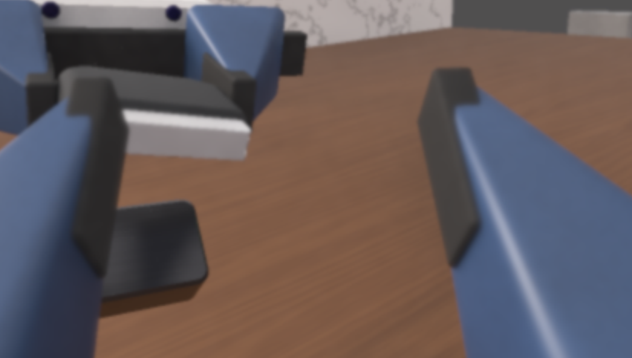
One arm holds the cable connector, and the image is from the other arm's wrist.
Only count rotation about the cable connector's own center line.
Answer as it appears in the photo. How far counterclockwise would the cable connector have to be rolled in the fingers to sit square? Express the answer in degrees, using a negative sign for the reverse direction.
8
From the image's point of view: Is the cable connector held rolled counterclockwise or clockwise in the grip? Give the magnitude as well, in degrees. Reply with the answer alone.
8° clockwise
